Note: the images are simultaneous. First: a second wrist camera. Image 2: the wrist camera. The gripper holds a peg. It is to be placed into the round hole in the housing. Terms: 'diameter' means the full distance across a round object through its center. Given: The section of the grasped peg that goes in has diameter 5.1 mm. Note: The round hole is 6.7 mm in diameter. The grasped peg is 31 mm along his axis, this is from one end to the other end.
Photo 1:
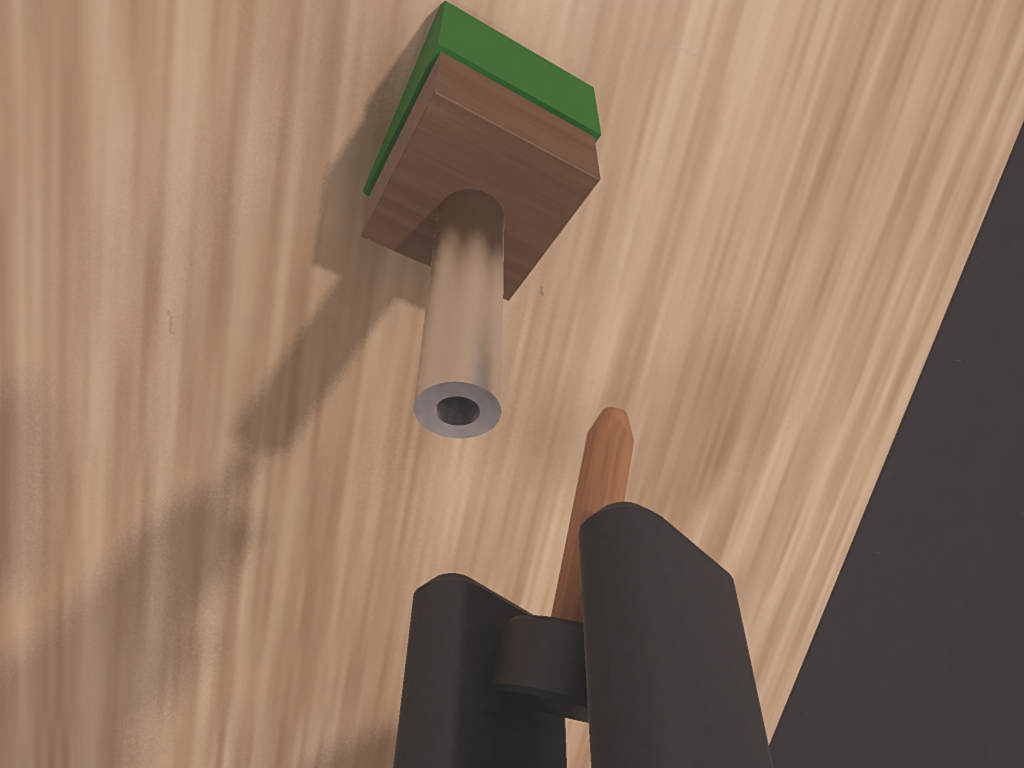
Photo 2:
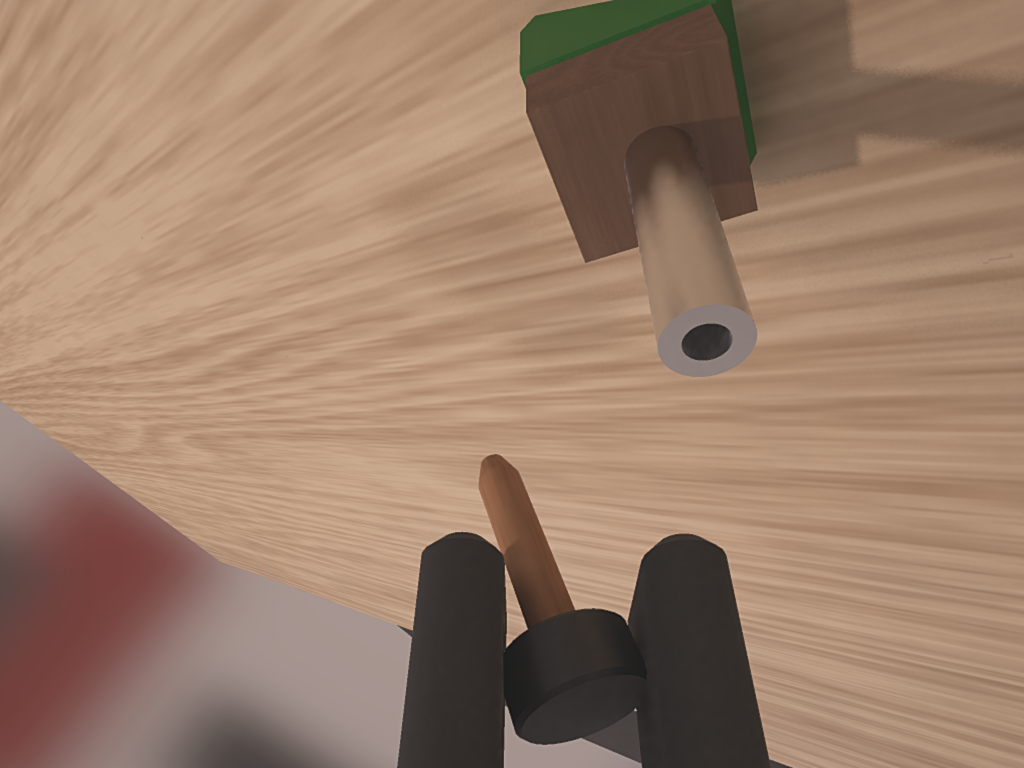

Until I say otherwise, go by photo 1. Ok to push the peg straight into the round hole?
No. Tilt the peg's tail end 13.2° to the right and 12.7° toward the viewer, pivoting on its tip. Shift the peg 19.8 mm to the left and 20.0 mm away from the viewer. Then push it straight in.
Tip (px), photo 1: (614, 413)
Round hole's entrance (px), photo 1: (457, 411)
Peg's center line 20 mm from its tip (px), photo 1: (582, 592)
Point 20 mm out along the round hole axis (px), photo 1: (449, 530)
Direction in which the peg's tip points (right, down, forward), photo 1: [0.23, -0.85, 0.48]
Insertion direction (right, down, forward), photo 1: [0.00, -0.74, 0.67]
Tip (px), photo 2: (492, 462)
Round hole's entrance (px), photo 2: (706, 342)
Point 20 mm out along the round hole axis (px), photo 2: (737, 461)
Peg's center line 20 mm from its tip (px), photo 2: (547, 608)
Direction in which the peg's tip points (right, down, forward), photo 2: [-0.29, -0.66, 0.69]
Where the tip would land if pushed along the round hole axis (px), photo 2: (496, 361)
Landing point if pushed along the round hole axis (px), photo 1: (601, 307)
